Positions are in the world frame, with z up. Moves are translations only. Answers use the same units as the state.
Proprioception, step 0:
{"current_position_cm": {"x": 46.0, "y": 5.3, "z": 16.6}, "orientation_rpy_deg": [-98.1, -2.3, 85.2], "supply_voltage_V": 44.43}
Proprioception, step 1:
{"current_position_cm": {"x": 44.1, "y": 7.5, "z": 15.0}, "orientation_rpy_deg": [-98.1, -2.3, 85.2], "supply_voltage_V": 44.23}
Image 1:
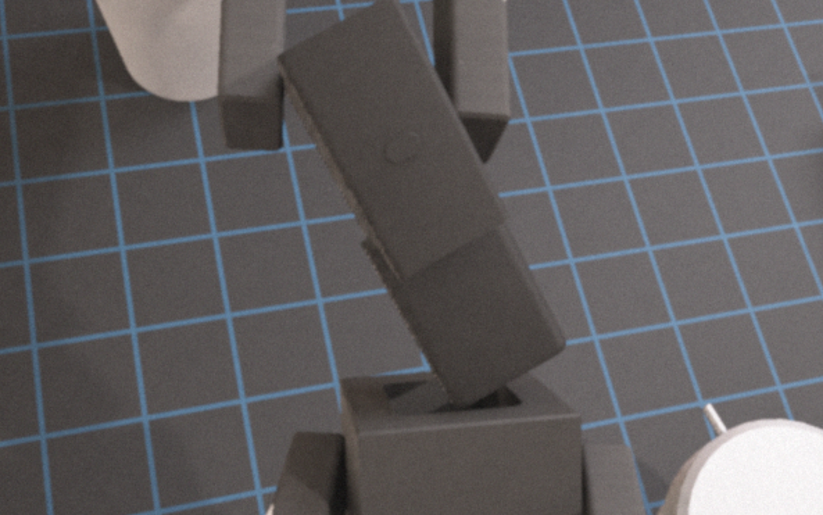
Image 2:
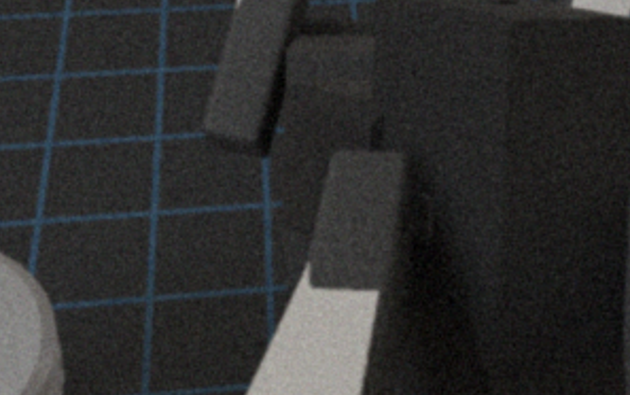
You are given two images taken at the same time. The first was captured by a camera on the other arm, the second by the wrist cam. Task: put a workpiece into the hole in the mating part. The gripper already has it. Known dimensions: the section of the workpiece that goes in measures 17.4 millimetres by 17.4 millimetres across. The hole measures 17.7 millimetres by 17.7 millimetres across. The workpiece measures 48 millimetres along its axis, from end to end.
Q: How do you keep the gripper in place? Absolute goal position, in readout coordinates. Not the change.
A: {"x": 44.1, "y": 7.5, "z": 15.0}
